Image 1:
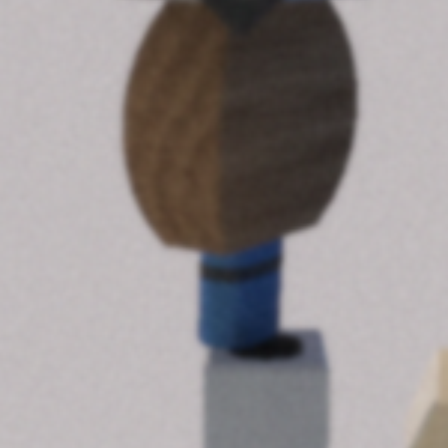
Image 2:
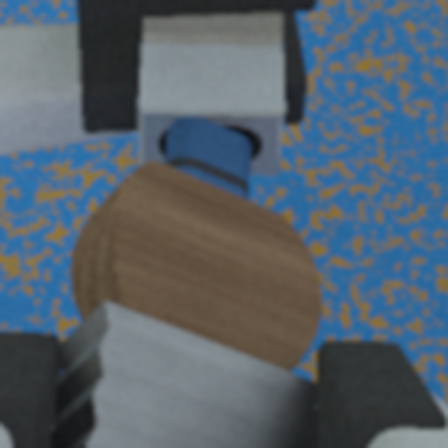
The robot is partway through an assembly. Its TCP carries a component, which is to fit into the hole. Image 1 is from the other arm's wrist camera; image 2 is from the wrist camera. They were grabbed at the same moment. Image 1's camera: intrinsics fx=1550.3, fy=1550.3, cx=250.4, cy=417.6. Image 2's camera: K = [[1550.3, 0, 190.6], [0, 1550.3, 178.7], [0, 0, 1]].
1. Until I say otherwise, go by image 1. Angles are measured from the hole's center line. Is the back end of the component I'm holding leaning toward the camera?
Yes.
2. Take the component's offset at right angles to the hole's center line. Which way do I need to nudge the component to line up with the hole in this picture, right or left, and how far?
Right, 2.0 mm
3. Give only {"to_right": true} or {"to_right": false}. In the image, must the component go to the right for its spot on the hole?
{"to_right": true}
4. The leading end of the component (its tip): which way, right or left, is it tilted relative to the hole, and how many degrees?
Left, 2°
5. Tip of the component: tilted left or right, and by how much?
Left by 2°
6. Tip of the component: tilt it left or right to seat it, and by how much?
Right by 2°
